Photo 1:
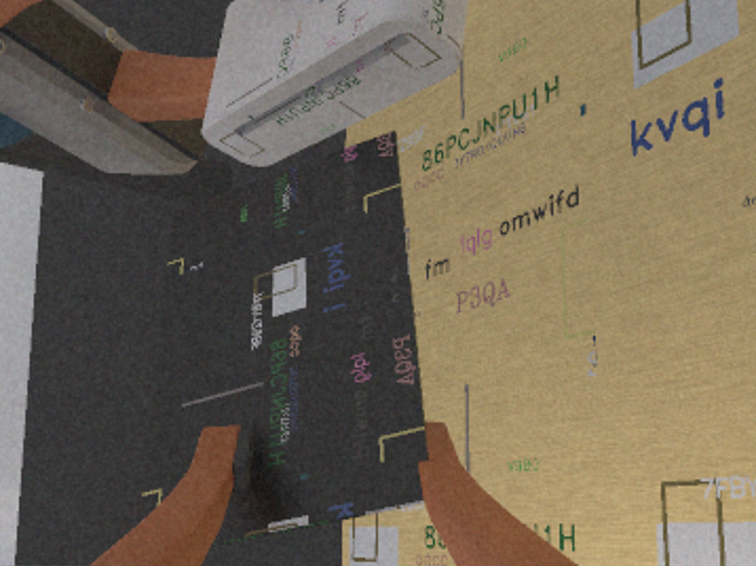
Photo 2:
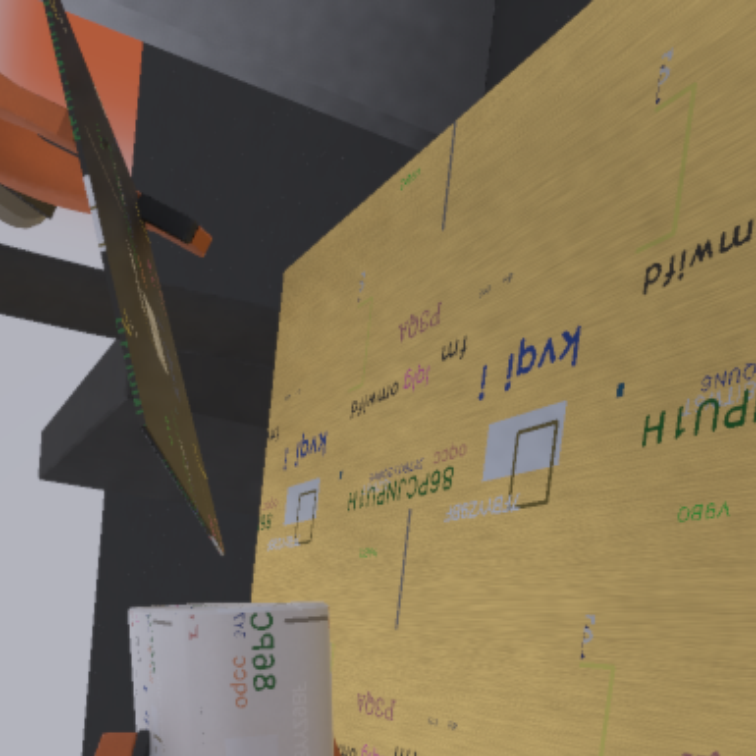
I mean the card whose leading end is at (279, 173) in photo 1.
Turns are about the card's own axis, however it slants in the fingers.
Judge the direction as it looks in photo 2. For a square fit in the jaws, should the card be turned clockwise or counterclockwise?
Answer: counterclockwise
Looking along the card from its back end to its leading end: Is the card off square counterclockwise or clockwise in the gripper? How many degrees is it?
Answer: counterclockwise, 23°
